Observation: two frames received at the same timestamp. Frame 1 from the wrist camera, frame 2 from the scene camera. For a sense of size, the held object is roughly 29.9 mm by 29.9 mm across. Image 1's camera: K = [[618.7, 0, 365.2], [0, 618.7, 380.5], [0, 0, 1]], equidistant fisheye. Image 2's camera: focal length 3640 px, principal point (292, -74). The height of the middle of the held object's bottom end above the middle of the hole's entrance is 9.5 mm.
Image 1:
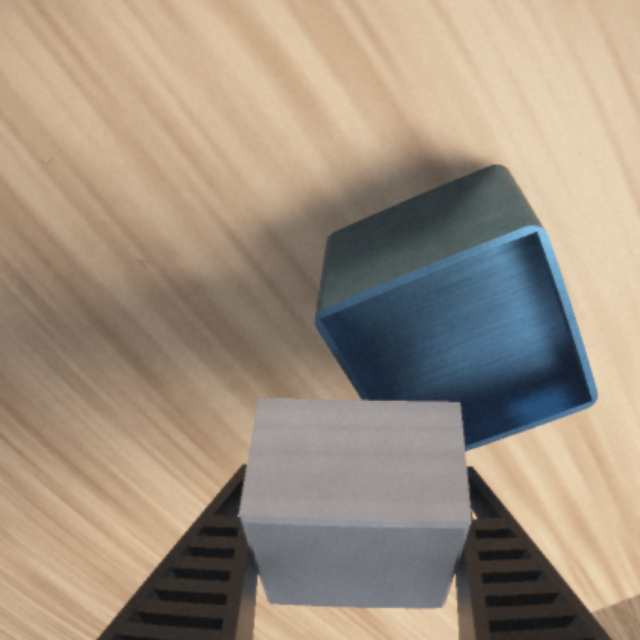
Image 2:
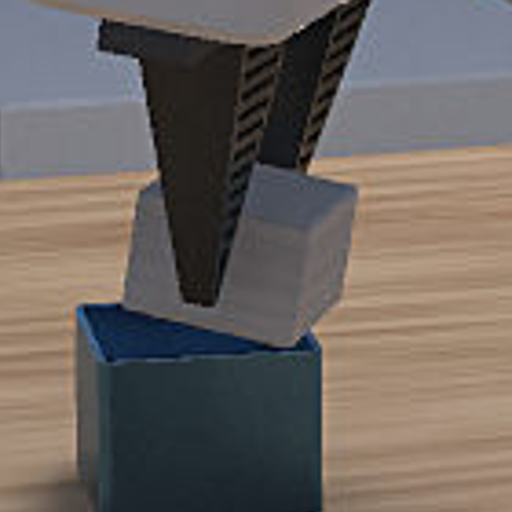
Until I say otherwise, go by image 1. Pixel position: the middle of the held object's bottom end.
(359, 455)
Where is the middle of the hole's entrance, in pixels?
(467, 362)
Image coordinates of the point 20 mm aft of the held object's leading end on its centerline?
(355, 565)
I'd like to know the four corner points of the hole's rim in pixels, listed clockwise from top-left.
(319, 318), (537, 231), (592, 401), (410, 464)
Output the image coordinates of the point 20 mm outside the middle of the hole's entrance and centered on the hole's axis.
(484, 446)
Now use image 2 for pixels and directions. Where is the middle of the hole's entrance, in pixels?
(195, 327)
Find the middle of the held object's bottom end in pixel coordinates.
(232, 305)
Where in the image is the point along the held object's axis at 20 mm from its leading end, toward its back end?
(250, 193)
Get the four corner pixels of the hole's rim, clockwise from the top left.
(80, 306), (279, 295), (315, 350), (105, 361)
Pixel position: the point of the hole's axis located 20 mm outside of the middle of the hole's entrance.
(194, 216)
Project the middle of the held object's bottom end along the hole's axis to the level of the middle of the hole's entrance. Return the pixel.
(233, 360)
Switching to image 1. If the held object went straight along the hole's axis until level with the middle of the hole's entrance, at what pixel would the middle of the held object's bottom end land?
(359, 418)
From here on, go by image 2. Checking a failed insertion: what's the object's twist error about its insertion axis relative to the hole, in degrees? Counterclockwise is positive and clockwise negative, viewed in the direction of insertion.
-27°
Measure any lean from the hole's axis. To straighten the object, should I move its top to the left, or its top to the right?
Top to the left
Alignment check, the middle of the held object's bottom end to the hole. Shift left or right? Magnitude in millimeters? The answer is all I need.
Left, 6 mm
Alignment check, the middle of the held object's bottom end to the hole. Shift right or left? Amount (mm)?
Left, 6 mm
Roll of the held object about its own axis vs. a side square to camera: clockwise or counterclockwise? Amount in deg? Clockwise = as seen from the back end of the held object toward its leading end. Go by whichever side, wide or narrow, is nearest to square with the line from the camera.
Clockwise, 15 degrees
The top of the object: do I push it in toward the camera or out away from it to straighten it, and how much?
Out away from the camera, 4 degrees
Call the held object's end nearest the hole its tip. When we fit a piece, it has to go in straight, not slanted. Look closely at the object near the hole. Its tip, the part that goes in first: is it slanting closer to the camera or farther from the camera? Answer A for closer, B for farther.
B
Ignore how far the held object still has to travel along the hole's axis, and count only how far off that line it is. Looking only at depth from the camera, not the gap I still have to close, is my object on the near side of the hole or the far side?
It's on the near side.
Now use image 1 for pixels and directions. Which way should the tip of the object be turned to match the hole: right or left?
Left
